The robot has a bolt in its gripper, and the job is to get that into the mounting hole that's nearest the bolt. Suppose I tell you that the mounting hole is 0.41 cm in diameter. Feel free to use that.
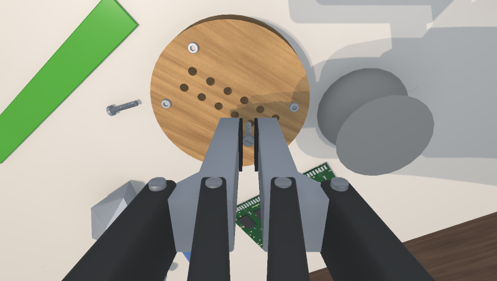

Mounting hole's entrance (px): (250, 123)
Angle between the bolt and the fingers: 7°
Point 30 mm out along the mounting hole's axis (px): (250, 157)
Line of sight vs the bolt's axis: 29°
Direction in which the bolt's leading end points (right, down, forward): [0.00, -0.54, 0.84]
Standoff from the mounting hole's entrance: 0.1 mm
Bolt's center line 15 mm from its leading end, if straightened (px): (248, 139)
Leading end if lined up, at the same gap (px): (250, 123)
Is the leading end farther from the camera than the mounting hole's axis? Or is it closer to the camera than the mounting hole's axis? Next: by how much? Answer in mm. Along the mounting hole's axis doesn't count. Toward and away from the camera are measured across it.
Farther, 0.5 mm
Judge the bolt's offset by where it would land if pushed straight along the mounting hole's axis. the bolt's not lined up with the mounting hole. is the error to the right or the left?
to the left
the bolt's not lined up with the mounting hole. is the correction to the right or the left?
to the right
